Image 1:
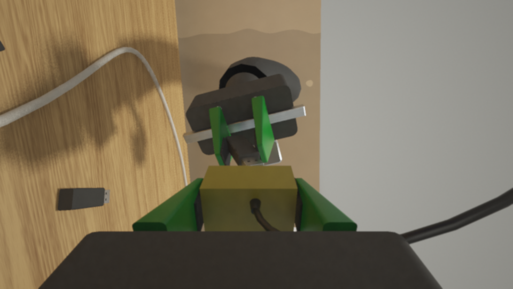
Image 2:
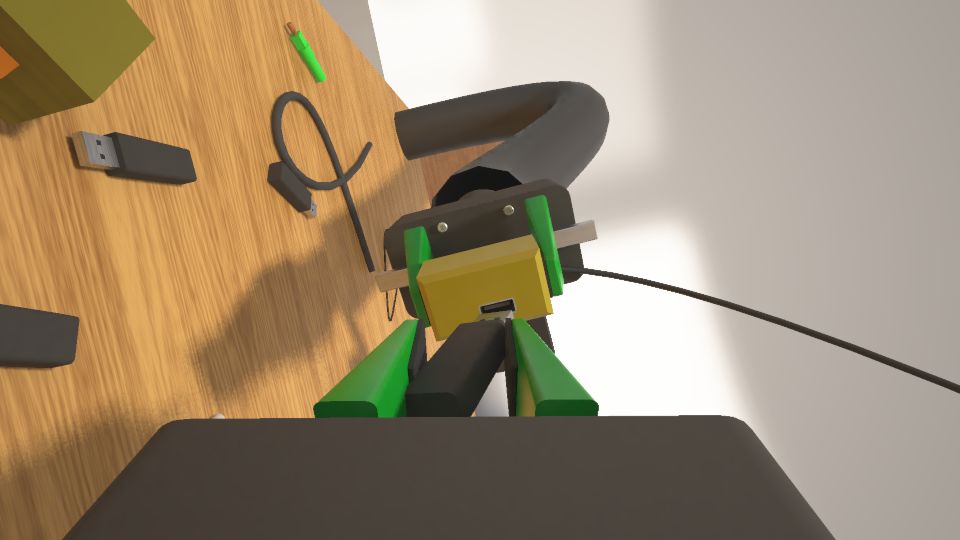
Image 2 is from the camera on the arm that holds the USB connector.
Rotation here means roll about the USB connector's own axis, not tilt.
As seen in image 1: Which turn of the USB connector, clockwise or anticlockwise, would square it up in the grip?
Anticlockwise
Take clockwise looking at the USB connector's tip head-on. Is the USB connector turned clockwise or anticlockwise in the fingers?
Clockwise
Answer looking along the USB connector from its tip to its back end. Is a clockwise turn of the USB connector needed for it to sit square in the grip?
No
